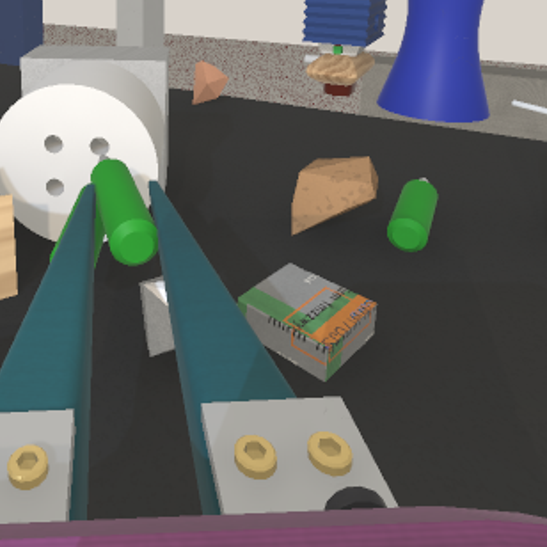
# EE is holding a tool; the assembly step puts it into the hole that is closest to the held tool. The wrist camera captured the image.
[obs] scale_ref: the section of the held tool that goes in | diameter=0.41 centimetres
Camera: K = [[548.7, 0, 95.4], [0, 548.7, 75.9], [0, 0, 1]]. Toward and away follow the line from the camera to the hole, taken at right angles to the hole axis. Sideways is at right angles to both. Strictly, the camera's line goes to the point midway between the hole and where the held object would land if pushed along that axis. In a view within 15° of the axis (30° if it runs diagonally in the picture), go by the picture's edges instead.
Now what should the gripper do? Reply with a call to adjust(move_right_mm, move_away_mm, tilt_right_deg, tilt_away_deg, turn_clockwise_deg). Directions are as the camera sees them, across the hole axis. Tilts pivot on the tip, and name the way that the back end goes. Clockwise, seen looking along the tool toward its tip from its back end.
adjust(-1.8, -2.1, -16, 7, 0)
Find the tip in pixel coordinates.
(101,154)
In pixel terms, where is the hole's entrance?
(99,146)
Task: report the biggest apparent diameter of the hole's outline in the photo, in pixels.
20
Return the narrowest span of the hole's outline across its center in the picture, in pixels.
18
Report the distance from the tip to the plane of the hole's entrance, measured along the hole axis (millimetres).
0
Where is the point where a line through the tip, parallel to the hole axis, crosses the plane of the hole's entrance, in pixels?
(102,154)
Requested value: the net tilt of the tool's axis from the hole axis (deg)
17
